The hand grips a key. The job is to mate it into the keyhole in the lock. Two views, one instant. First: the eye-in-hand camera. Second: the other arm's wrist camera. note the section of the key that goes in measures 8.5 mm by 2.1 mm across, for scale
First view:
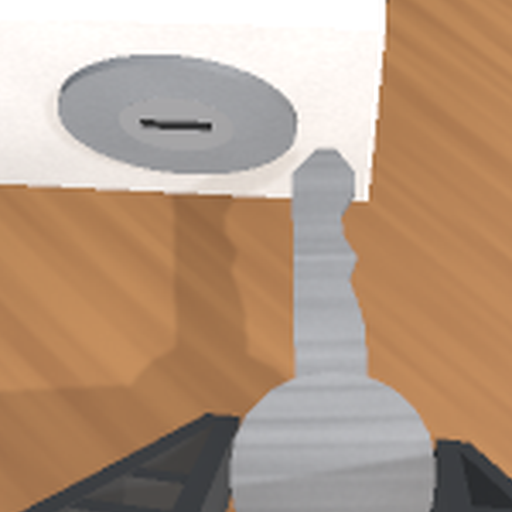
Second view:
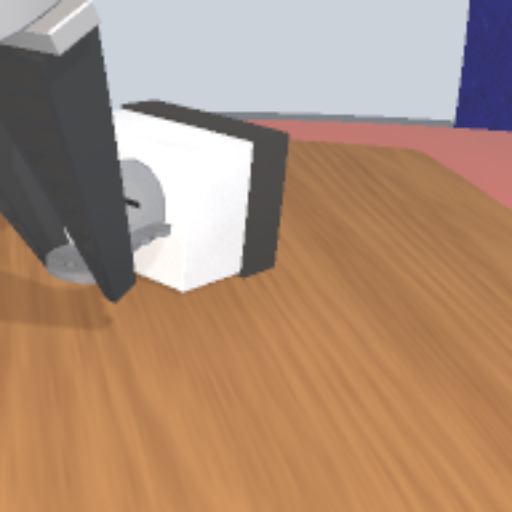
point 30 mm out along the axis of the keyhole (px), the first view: x=149, y=360
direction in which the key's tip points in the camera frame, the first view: [-0.01, -0.94, 0.33]
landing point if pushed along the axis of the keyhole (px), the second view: x=170, y=226
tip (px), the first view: x=325, y=152
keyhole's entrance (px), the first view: x=176, y=125

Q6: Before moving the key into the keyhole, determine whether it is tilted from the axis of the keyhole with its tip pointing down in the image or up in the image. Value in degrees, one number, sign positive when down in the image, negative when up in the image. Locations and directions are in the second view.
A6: -5

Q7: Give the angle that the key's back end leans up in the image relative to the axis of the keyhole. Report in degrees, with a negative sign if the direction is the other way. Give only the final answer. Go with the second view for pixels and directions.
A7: -5
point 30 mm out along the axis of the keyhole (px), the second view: x=64, y=218
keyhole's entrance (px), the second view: x=130, y=202

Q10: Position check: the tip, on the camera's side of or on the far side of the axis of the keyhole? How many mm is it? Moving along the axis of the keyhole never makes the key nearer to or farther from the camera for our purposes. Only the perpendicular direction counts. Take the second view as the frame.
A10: camera's side, 15.3 mm

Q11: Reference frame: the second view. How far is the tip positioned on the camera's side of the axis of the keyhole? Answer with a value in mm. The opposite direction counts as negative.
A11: 15.3
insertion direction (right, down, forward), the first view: [0.07, -0.92, 0.38]
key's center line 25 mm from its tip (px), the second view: x=118, y=248

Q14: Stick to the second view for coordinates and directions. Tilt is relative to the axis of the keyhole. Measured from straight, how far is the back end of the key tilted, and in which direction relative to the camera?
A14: 2°, toward the camera

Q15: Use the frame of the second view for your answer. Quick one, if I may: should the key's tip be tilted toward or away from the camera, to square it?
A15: Toward
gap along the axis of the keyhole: 1.2 mm
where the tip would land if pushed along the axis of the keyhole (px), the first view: x=326, y=143
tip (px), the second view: x=168, y=226
